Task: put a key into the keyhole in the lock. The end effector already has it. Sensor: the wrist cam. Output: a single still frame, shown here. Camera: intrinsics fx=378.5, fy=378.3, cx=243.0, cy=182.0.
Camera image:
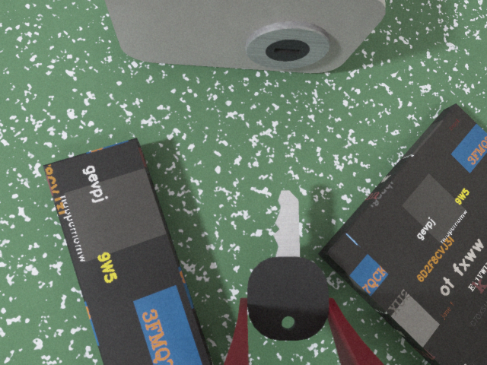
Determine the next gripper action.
Roll the key 8° clockwise, as seen from its rear end. Move the key 2 mm to the right and 6 mm nearer to the camera. Then guide it straight in.
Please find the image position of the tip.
(285, 190)
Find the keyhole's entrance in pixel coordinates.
(287, 50)
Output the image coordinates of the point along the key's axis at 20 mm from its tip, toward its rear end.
(286, 255)
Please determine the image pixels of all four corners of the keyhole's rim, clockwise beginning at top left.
(275, 47), (301, 49), (299, 53), (273, 51)
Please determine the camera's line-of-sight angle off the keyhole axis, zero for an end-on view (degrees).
62
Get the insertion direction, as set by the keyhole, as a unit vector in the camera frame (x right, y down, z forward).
[0.00, -0.99, 0.15]
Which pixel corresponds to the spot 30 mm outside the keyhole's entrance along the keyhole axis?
(289, 143)
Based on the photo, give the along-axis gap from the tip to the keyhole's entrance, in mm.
44
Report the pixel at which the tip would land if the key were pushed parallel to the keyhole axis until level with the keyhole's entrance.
(282, 60)
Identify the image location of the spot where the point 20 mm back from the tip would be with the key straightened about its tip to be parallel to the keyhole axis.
(286, 255)
